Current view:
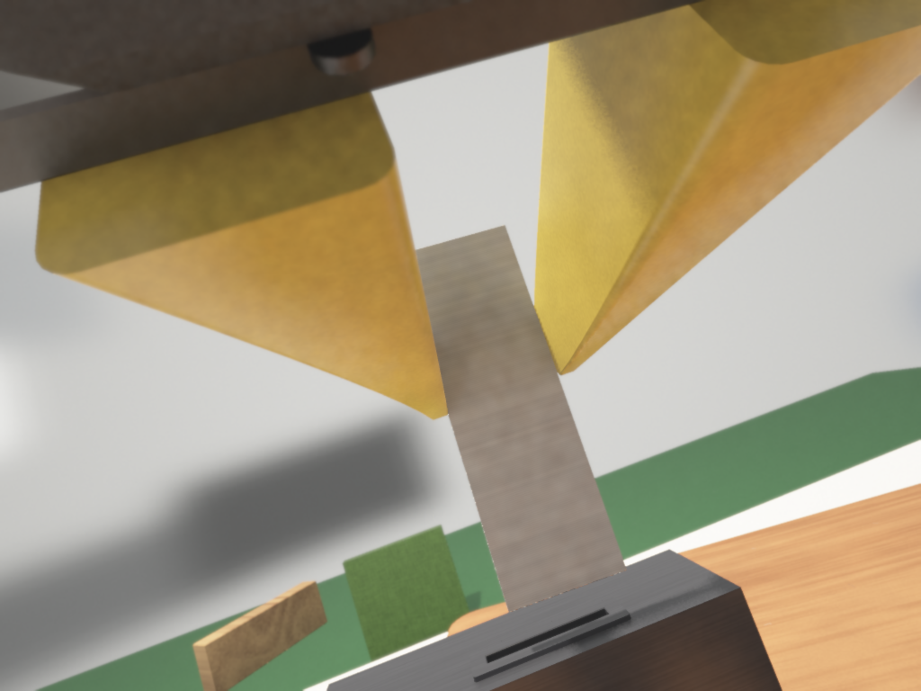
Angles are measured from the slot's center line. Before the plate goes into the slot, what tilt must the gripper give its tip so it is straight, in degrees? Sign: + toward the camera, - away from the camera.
-3°
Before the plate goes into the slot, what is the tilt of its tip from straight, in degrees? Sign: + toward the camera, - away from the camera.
+3°
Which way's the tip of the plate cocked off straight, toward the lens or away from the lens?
Toward
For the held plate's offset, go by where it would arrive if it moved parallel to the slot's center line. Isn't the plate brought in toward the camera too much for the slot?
Yes
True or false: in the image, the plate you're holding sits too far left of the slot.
False
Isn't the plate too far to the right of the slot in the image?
Yes
